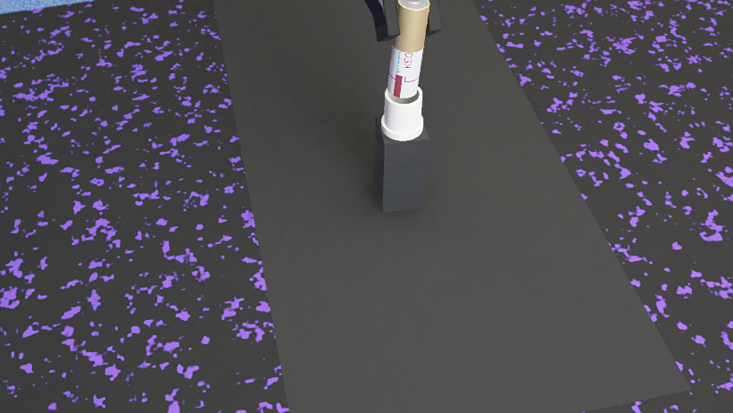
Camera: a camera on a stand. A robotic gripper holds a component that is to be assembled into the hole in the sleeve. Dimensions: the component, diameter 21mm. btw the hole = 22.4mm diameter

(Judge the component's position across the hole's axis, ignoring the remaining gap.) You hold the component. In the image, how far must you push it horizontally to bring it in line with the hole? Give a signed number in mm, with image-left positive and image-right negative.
-1.2 mm

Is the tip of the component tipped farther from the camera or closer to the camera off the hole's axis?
Closer

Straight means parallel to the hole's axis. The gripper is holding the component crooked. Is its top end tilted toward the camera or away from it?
away
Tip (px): (402, 89)
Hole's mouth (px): (403, 93)
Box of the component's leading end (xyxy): [387, 81, 416, 98]
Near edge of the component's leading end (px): (401, 98)
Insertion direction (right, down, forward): [0.01, 0.70, 0.71]
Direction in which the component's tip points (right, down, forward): [-0.07, 0.75, 0.65]
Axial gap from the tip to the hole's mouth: 3.9 mm
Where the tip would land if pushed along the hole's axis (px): (401, 94)
